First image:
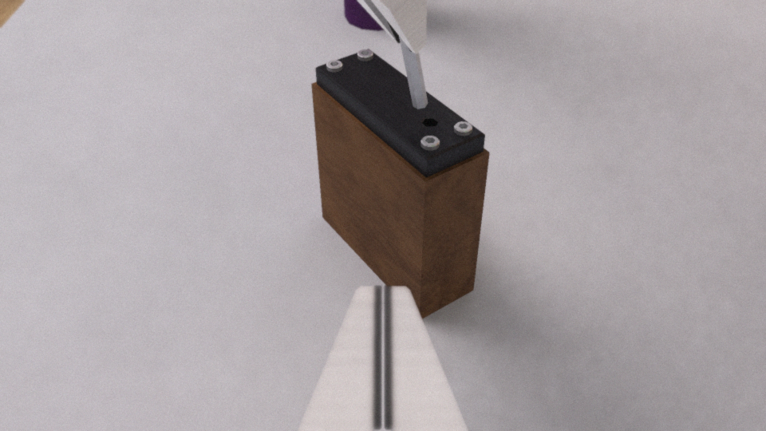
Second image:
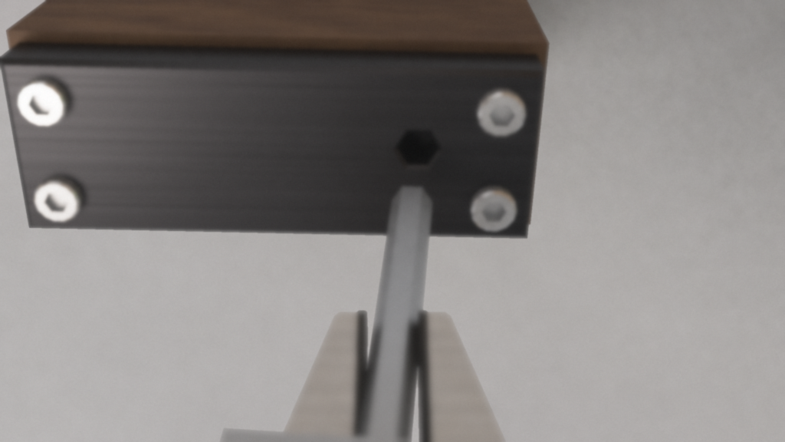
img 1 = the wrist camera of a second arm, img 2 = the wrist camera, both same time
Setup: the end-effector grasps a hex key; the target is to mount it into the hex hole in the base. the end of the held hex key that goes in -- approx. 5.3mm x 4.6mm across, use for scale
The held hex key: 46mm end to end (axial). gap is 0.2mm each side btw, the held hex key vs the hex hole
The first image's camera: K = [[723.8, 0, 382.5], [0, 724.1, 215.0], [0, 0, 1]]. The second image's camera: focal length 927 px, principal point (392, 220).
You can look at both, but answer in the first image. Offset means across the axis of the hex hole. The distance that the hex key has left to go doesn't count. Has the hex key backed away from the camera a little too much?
No
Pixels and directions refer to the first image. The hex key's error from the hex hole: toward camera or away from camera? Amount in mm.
Toward camera, 1.7 mm.
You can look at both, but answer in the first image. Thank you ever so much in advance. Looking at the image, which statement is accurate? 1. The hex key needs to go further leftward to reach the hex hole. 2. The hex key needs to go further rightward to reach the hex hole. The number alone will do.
2
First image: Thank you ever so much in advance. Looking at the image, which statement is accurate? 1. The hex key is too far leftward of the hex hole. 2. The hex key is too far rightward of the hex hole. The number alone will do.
1
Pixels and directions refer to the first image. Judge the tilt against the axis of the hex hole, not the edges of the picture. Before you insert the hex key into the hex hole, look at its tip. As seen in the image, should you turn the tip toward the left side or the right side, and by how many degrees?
The left side, 10 degrees
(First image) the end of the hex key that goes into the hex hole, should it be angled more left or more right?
left
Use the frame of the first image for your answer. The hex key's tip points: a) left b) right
b
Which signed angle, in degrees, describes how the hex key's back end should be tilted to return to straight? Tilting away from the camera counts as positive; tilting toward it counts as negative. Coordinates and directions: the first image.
+2°
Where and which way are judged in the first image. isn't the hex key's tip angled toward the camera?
no
